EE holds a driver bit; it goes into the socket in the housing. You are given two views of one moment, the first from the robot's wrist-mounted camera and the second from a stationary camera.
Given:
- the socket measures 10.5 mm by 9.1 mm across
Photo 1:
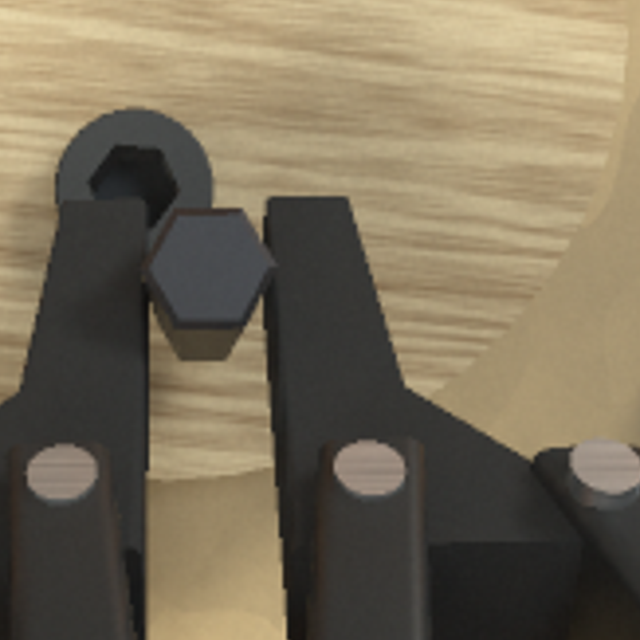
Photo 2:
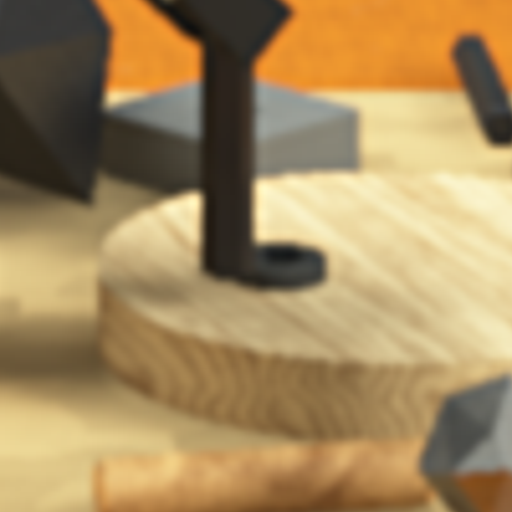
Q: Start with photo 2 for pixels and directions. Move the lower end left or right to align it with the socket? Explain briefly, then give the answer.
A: Lower end at (228, 273), socket at (278, 255)
Gap along the axis ≈ 1.2 mm
Pushed straight in, it lands at (228, 279)
Its miss has a component of 50.4 px left
Scale that way ≈ 5.6 px/mm
Offset = 50.4 / 5.6 = 9.0 mm
Answer: right

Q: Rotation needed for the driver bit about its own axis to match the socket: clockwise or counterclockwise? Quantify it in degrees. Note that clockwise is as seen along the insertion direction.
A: clockwise, 7°

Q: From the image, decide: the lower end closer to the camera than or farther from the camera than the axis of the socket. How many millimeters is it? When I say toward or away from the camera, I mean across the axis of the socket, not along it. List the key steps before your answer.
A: Lower end at (228, 273), socket at (278, 255)
Gap along the axis ≈ 1.2 mm
Pushed straight in, it lands at (228, 279)
Its miss has a component of 24.7 px closer to the camera
Scale that way ≈ 1.79 px/mm
Offset = 24.7 / 1.79 = 13.8 mm
Answer: closer, 13.8 mm
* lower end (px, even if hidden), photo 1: (202, 320)
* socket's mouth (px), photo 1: (133, 186)
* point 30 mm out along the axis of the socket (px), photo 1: (123, 143)
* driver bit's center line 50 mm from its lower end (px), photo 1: (207, 282)
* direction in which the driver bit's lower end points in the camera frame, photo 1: [0.02, 0.26, 0.97]
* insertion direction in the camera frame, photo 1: [0.02, 0.26, 0.97]
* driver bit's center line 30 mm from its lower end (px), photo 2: (228, 109)
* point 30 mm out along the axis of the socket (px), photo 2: (279, 94)
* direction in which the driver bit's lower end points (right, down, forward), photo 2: [-0.02, 0.93, 0.38]
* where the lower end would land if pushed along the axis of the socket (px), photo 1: (202, 320)
